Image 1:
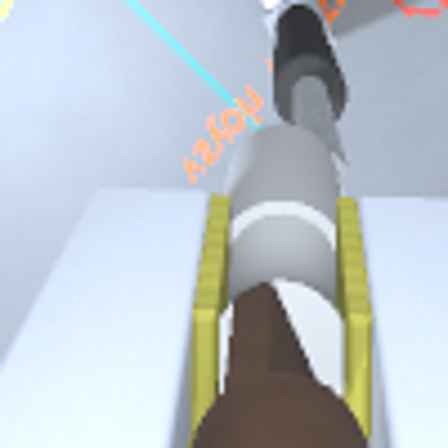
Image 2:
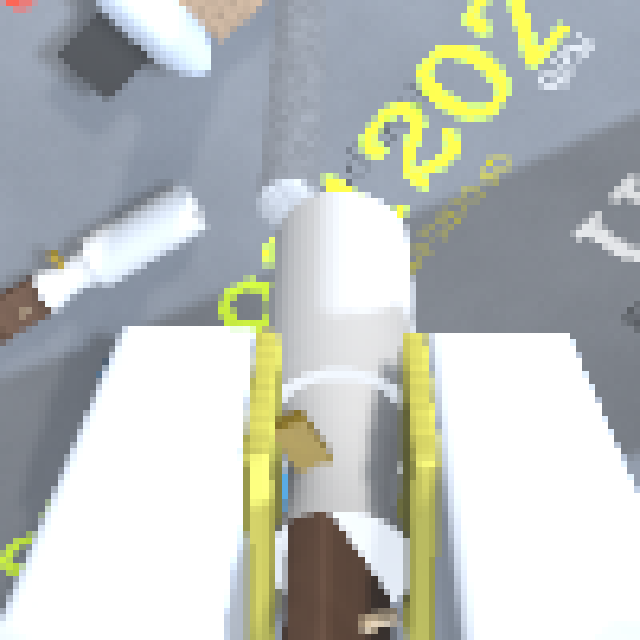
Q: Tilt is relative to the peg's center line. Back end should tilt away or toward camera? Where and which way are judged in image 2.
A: away

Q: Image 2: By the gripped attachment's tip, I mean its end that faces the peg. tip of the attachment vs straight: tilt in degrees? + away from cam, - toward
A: +4°

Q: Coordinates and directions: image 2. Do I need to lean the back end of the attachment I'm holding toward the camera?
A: No.

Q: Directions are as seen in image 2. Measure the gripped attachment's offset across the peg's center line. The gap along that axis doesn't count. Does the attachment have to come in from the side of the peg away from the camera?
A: Yes

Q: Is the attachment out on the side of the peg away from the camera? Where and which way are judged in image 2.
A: Yes

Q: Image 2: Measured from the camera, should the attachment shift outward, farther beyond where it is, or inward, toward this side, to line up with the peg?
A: Inward

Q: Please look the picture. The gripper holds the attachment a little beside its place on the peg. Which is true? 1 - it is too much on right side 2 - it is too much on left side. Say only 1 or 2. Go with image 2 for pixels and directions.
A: 1
